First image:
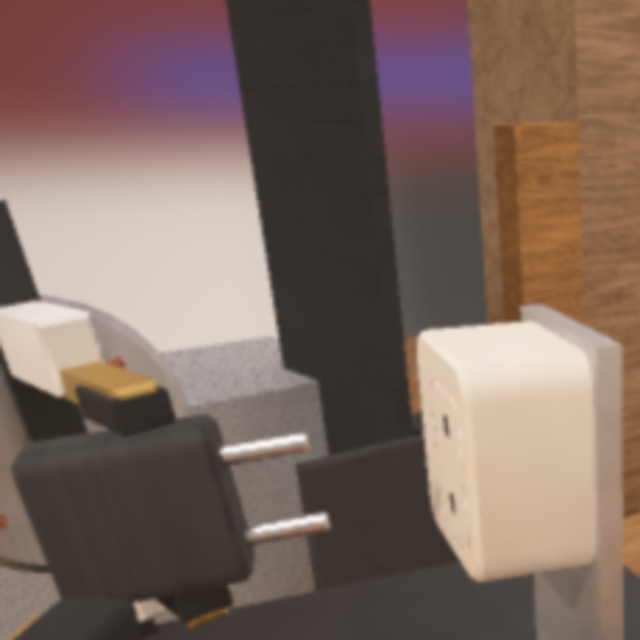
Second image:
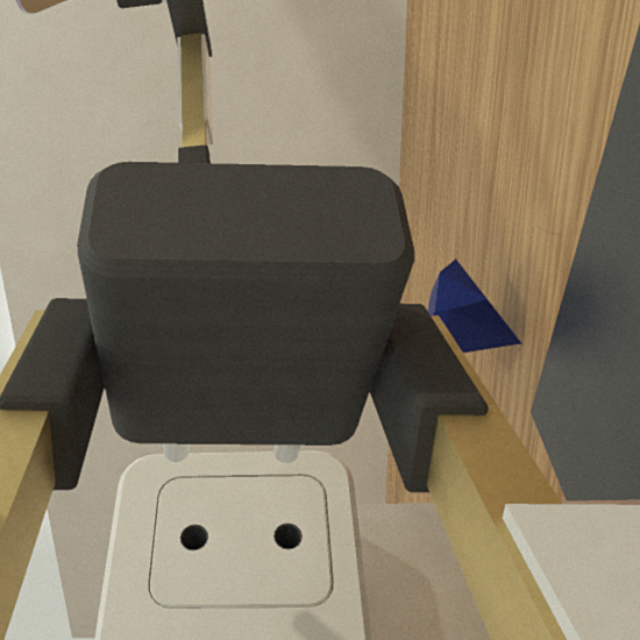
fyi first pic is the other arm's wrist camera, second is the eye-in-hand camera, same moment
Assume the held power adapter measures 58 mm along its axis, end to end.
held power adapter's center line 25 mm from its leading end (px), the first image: (205, 502)
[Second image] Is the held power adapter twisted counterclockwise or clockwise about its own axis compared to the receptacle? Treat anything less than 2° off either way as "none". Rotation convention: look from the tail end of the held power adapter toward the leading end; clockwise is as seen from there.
none
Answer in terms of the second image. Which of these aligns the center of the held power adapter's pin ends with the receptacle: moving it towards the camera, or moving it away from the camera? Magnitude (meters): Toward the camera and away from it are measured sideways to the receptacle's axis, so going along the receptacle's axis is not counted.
0.000 m
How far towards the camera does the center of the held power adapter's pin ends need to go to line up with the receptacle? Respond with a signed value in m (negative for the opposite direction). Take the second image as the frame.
0.000
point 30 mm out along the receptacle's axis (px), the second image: (231, 452)
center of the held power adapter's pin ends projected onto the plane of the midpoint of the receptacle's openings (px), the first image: (449, 465)
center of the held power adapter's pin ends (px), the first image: (318, 482)
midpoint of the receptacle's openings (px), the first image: (449, 465)
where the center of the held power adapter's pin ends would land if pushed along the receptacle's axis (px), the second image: (240, 537)
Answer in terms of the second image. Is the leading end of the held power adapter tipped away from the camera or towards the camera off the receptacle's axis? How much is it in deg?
away, 8°
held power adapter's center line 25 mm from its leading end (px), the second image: (236, 373)
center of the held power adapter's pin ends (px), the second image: (231, 452)
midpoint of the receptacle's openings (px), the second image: (240, 536)
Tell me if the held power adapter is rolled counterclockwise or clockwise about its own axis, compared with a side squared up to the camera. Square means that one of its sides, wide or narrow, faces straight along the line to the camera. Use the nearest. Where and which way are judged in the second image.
counterclockwise
